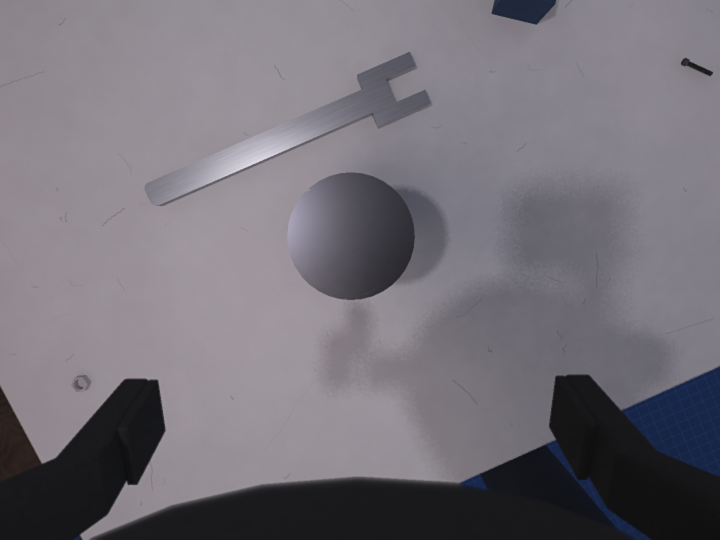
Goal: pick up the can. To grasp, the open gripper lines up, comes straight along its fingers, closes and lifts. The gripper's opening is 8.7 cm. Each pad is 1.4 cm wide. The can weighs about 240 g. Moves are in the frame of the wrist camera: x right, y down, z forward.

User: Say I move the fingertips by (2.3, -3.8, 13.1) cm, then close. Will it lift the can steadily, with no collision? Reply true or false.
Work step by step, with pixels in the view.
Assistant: Open fingertips: (313, 252) and (501, 250)
Their height above the table: 10.9 cm
Way in: a finger hits the can at (308, 283).
Answer: false

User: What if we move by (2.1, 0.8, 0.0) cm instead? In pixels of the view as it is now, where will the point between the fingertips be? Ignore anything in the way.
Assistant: (449, 436)

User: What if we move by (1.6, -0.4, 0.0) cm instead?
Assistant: (428, 382)

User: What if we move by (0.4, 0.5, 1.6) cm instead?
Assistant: (374, 408)
